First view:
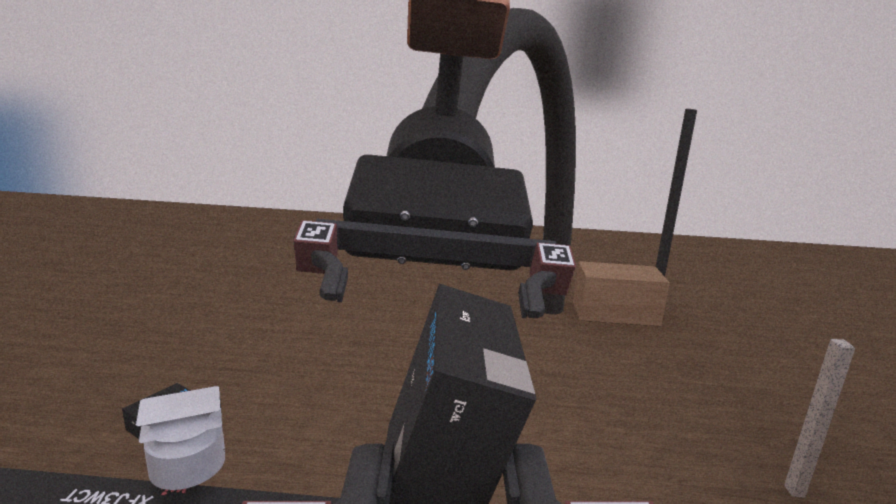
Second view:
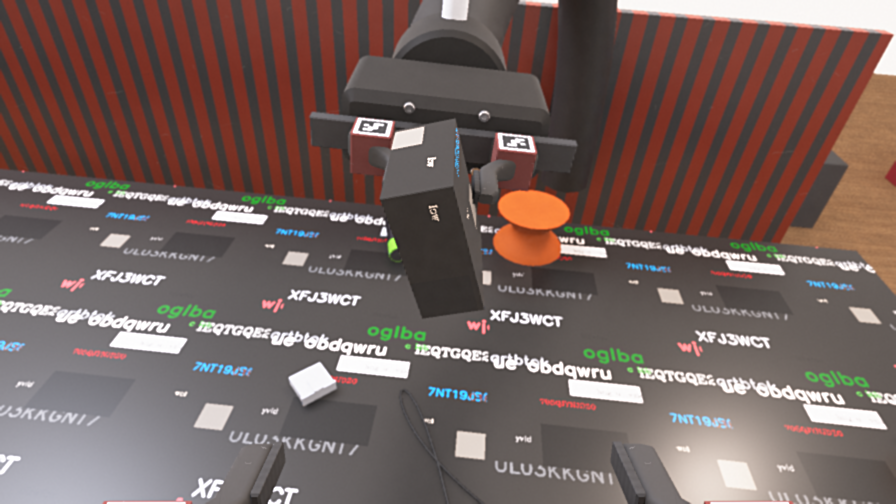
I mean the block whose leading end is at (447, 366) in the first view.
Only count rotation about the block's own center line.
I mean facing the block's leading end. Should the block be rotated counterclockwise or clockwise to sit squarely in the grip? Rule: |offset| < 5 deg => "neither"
clockwise
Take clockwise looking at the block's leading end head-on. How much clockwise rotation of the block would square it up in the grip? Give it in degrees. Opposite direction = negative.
18.7
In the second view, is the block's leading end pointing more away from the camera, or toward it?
toward
